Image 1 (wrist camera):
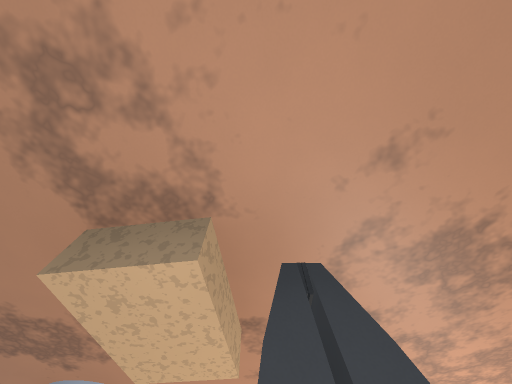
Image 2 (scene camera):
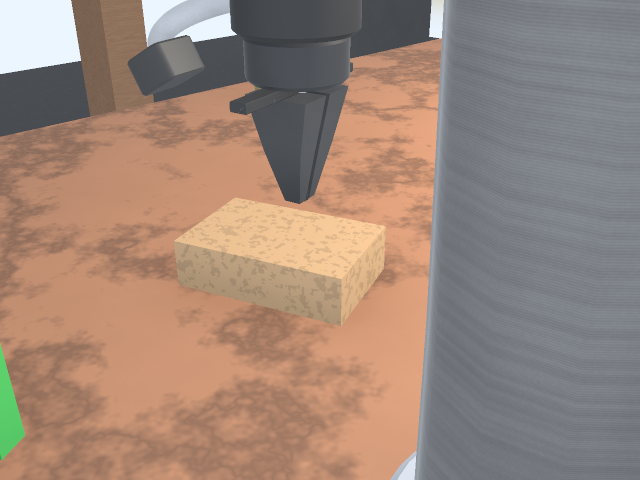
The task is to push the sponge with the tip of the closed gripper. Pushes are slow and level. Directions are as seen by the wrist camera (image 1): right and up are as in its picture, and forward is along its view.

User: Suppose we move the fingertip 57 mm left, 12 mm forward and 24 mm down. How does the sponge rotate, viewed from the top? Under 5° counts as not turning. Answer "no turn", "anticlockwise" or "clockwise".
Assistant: no turn

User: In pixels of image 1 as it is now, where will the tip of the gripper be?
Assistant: (184, 306)

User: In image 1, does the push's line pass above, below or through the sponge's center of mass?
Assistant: Through it
